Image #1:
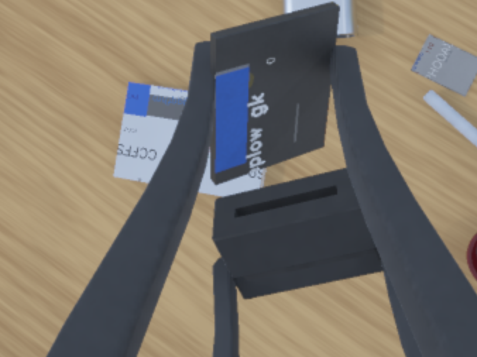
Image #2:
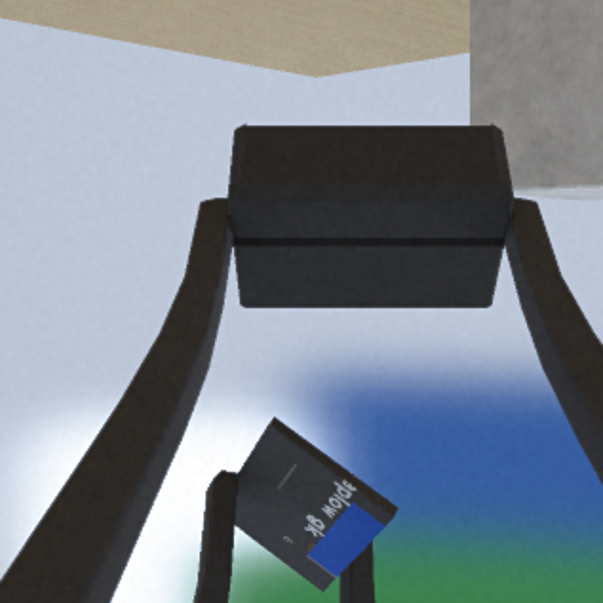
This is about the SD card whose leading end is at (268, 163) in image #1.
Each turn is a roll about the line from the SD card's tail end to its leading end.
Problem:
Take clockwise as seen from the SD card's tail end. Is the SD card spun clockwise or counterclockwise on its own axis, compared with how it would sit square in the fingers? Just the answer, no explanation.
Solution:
Counterclockwise
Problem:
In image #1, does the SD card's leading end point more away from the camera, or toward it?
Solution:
Away
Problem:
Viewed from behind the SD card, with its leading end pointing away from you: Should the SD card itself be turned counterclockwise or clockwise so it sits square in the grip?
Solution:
Clockwise
